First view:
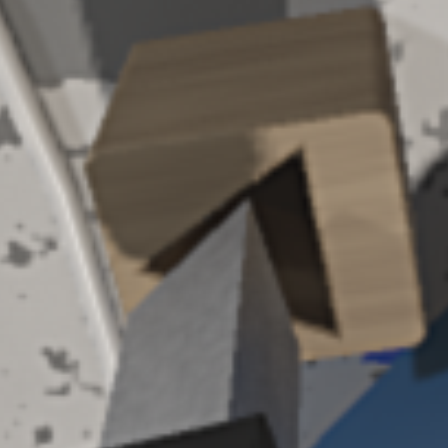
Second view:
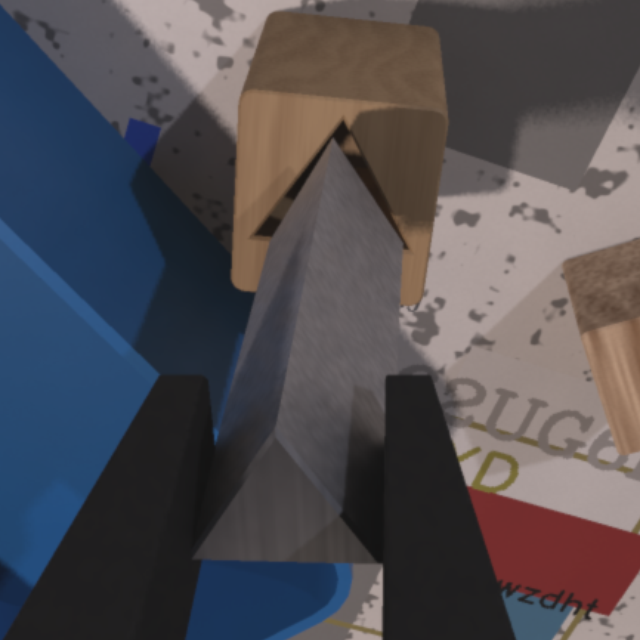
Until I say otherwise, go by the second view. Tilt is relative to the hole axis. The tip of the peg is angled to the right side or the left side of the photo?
It is angled to the right side.
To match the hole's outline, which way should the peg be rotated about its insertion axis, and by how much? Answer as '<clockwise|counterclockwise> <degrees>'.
clockwise 6.2
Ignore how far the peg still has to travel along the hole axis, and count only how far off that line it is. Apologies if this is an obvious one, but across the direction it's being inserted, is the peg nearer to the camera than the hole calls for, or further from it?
nearer
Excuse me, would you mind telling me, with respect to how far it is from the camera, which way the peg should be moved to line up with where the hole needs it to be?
Farther from the camera
